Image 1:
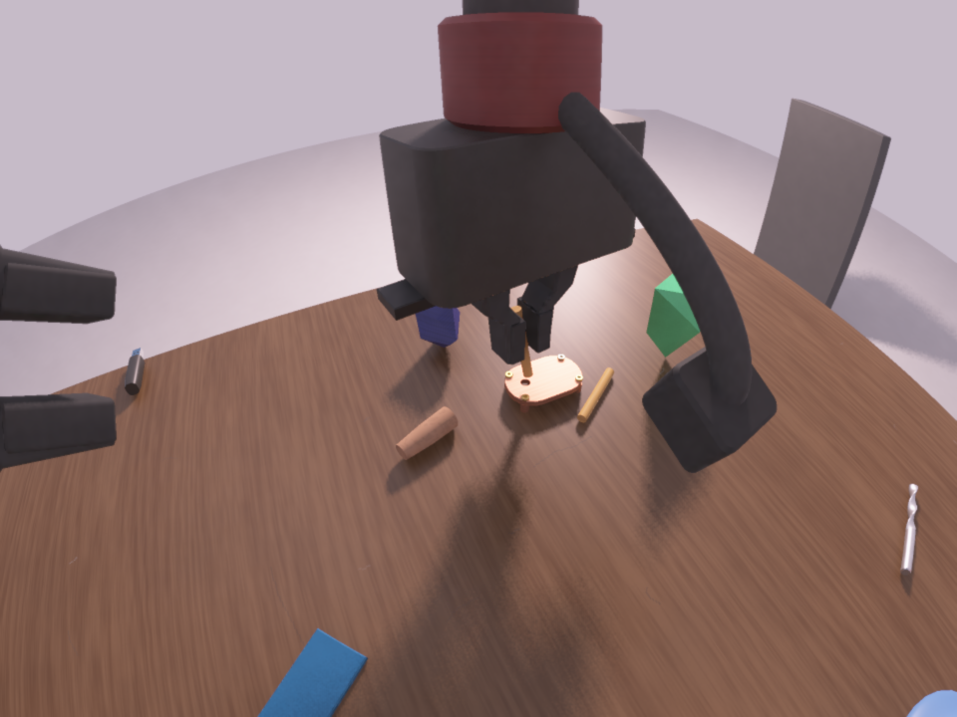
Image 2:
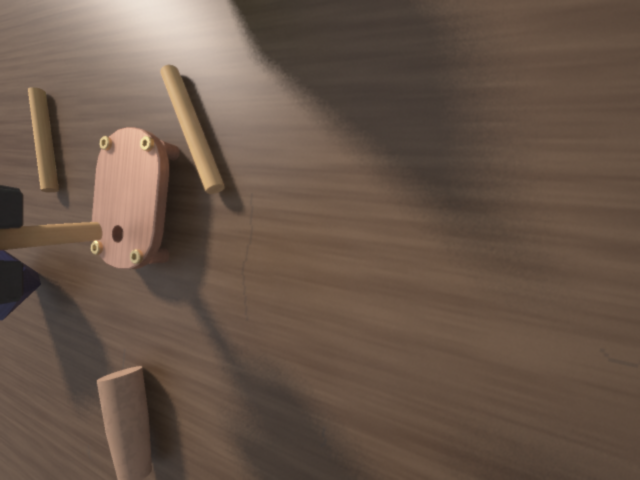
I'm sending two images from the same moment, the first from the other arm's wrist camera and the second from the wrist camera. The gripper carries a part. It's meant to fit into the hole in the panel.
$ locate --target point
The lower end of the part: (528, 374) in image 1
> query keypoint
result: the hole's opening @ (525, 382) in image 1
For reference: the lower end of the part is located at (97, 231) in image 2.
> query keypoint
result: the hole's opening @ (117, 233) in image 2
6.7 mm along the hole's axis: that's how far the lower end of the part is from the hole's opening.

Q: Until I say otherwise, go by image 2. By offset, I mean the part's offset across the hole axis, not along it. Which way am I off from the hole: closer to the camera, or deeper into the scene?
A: Closer to the camera.

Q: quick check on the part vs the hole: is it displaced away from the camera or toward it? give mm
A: toward the camera, 1.1 mm

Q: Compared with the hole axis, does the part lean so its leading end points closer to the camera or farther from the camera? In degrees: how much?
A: closer, 7 deg

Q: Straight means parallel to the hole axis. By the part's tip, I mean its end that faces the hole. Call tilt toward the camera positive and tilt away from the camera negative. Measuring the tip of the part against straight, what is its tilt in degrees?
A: +7°

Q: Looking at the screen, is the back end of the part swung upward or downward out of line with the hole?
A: downward

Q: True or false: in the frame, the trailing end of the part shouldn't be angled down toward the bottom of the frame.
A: True
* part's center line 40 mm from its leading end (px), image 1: (516, 315)
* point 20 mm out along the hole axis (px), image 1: (527, 355)
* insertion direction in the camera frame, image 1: [0.02, 0.75, 0.66]
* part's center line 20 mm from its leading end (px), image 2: (5, 238)
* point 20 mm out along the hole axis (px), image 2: (41, 231)
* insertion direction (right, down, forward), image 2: [0.38, 0.00, 0.92]
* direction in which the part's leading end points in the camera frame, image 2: [0.50, -0.13, 0.86]
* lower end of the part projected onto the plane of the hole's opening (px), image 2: (119, 231)
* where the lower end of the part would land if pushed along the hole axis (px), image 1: (527, 383)

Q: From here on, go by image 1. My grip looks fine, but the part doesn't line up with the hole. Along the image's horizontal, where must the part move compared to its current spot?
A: To the left of it.
